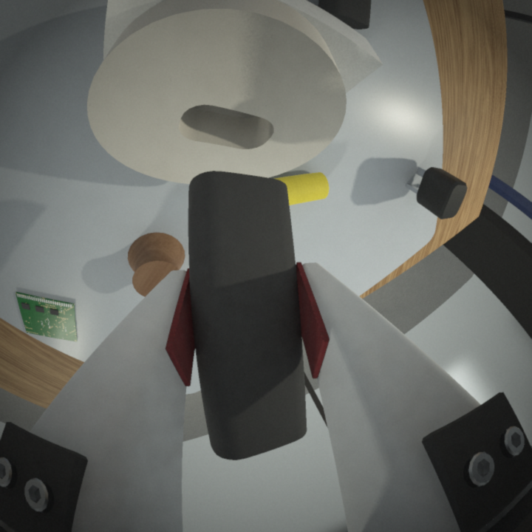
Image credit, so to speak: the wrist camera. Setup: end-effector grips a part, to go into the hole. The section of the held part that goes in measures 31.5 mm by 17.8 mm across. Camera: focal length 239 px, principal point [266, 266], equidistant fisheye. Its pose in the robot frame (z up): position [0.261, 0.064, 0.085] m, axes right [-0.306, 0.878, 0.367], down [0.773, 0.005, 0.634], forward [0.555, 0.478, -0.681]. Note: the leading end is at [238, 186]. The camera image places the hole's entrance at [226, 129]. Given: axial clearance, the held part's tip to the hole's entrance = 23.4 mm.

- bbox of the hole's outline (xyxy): [178, 104, 273, 149]
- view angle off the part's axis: 64°
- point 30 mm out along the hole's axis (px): [227, 204]
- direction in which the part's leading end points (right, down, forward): [-0.08, -0.99, 0.12]
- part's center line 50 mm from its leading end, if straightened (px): [247, 349]
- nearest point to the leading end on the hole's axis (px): [226, 185]
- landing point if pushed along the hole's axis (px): [237, 131]
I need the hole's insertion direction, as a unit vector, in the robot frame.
[-0.67, 0.00, -0.74]
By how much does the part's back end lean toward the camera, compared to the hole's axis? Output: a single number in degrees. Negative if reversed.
0
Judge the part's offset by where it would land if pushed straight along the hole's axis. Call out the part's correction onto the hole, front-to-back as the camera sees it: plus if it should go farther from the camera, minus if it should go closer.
-1.4 mm
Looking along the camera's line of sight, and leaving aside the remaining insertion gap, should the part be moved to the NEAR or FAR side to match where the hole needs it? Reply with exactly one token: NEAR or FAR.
NEAR
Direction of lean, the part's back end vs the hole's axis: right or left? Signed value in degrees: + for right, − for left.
1
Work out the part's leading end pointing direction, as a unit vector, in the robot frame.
[-0.67, -0.02, -0.74]
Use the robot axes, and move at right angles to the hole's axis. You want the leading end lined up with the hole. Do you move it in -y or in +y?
-y
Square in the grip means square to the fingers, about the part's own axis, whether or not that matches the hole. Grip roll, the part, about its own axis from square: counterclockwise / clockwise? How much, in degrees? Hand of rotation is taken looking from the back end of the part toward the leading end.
clockwise, 23°
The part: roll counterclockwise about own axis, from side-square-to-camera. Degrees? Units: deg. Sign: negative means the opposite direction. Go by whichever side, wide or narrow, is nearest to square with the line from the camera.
-22
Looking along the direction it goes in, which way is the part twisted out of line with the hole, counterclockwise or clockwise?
It's twisted 2° counterclockwise out of line.
